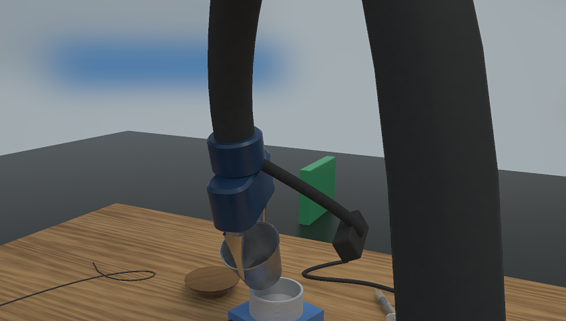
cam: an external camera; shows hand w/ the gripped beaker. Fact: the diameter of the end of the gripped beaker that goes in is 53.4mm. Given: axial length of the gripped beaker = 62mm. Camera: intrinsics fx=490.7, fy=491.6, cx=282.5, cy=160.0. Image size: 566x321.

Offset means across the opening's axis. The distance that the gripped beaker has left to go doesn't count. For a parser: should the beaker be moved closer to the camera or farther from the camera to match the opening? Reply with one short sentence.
It should be moved closer to the camera.

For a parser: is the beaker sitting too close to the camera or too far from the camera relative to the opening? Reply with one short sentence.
It is too far from the camera.

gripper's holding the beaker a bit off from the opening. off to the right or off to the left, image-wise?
to the left

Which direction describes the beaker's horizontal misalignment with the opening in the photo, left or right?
Left

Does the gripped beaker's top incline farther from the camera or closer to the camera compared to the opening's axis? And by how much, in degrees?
26° closer

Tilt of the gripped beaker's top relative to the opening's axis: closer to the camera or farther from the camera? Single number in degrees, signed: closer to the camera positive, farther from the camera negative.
26

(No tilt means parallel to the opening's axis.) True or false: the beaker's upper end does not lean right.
true
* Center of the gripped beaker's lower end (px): (263, 273)
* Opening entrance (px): (276, 288)
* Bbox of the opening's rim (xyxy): [251, 277, 300, 301]
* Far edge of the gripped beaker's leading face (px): (260, 258)
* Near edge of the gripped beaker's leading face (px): (265, 289)
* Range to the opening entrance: 68.6 cm
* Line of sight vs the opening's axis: 63°
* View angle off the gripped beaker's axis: 41°
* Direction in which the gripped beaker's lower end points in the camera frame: [0.26, 0.75, 0.61]
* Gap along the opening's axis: 18.0 mm
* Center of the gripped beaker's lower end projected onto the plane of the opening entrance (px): (263, 285)
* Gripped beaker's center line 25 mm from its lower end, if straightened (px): (263, 256)
